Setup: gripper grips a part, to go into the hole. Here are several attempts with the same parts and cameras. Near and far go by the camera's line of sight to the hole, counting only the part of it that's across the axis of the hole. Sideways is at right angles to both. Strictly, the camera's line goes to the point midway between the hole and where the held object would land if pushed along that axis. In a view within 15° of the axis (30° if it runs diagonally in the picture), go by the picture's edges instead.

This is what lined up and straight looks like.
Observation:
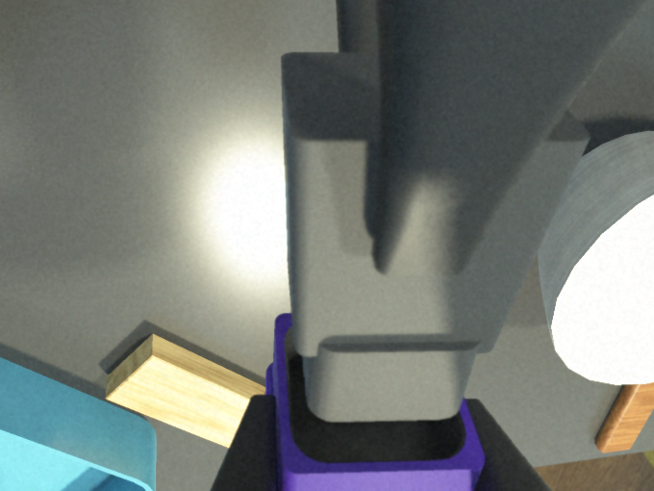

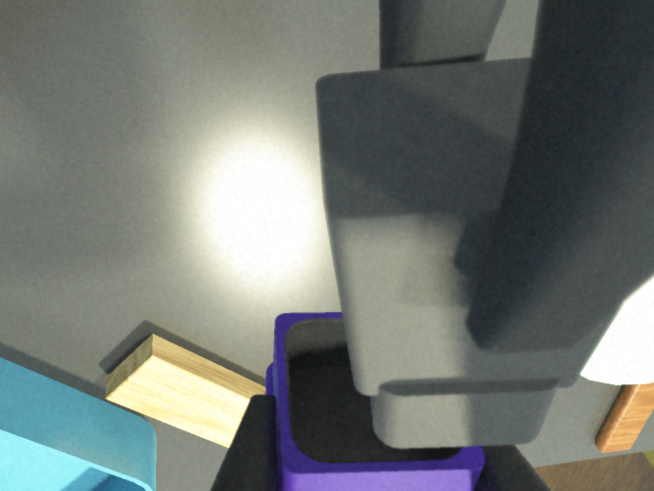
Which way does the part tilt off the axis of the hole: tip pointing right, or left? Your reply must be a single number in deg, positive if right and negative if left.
4.3

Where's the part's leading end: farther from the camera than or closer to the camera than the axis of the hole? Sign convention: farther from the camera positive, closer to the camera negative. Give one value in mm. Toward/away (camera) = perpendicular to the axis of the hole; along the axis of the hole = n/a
-1

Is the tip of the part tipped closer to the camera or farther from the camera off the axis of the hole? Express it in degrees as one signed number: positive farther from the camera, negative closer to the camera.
10.7

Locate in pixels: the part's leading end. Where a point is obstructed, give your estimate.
[442, 371]

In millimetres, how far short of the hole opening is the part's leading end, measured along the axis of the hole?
10 mm

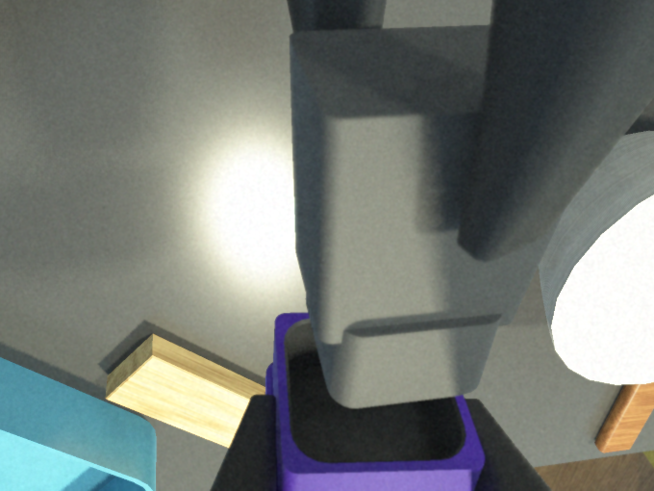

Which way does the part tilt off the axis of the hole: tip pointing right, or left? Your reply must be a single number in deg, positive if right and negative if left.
0.0

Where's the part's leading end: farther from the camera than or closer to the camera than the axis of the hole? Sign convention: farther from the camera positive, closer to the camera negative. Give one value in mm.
1

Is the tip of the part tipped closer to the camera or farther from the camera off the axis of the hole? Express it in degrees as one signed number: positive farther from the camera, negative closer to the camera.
0.5

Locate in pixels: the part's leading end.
[386, 340]

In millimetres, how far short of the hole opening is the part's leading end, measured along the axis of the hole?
11 mm

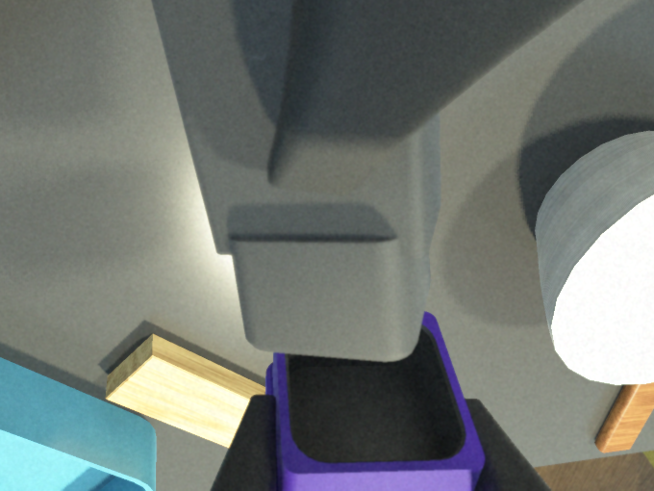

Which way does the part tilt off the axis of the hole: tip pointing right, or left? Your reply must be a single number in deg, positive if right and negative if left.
13.8

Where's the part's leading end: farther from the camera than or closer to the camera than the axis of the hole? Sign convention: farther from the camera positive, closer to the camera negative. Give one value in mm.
-6

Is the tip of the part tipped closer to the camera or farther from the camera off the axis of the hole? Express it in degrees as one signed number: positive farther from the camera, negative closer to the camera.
-16.2

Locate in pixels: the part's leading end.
[343, 311]

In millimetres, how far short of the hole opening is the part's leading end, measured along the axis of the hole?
23 mm

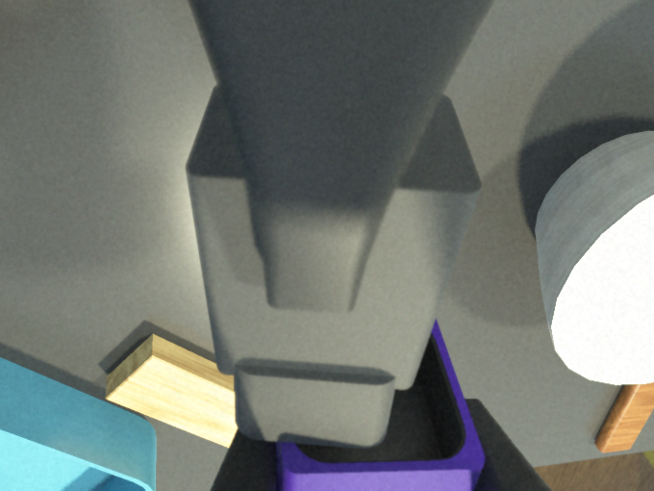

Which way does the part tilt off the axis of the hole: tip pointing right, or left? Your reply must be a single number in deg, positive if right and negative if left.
0.4

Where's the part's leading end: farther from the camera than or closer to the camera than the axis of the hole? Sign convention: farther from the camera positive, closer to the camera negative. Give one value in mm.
-3

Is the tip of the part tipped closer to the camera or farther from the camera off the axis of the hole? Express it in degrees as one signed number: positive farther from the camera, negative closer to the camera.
0.5

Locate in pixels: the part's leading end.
[310, 380]

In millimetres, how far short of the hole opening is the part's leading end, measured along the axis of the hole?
1 mm

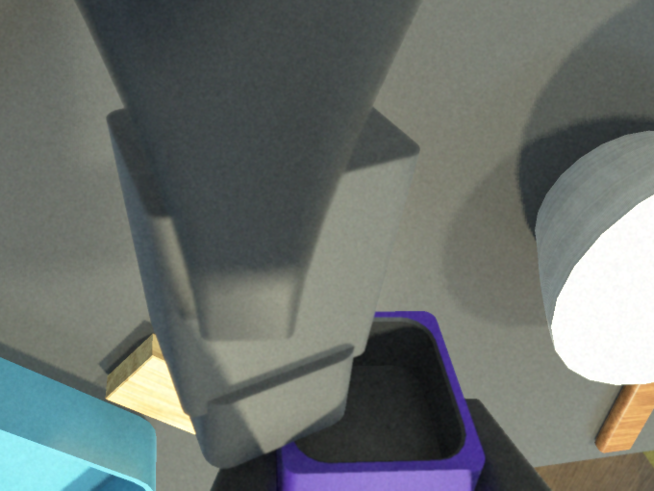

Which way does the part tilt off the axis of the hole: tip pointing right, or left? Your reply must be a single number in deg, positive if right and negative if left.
-0.1

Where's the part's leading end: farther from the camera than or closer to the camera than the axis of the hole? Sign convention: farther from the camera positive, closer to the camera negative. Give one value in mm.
-6

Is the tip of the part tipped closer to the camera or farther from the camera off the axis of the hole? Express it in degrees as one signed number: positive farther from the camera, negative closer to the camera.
0.6

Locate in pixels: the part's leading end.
[254, 385]

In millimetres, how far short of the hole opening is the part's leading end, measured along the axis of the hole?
2 mm

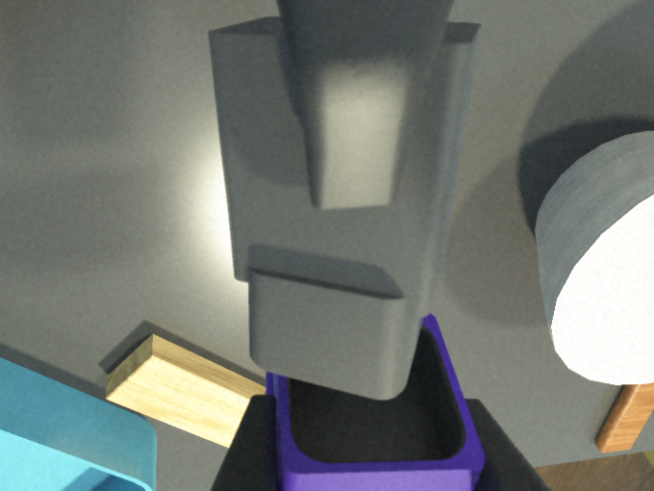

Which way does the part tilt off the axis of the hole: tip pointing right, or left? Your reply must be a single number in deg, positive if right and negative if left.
5.0

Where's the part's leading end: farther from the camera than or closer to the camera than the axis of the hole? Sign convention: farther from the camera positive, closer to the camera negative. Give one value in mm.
-2

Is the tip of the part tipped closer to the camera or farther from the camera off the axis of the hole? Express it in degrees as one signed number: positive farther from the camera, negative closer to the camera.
-13.7

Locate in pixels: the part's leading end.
[339, 339]

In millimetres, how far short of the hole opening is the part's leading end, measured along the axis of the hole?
12 mm

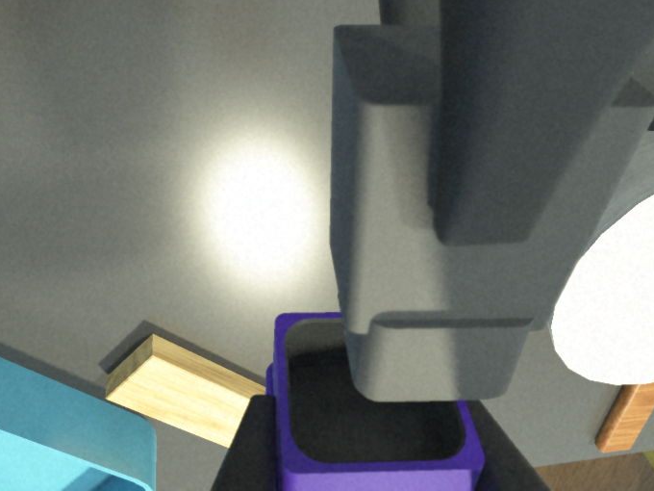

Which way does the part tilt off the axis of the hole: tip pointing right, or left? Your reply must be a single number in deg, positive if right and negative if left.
0.0

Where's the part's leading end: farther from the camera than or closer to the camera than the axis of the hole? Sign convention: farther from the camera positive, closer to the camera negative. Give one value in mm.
3

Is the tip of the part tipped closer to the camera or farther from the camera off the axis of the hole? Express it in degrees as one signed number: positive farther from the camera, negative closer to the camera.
-0.2

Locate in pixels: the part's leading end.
[415, 339]

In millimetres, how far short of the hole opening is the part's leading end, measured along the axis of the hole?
11 mm
